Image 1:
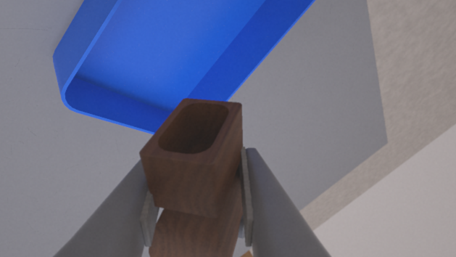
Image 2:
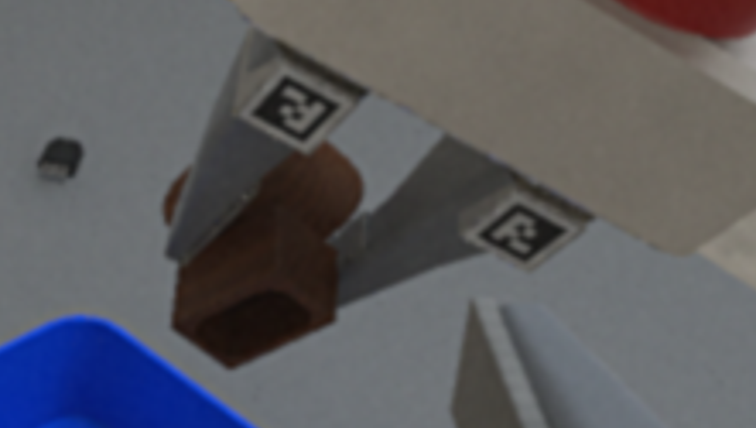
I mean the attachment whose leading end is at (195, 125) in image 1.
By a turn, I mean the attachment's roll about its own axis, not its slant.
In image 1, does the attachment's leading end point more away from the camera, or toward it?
toward
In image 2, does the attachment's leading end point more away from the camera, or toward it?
toward
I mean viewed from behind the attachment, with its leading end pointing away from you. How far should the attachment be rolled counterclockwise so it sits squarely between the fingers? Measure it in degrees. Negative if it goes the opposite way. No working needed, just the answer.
-16
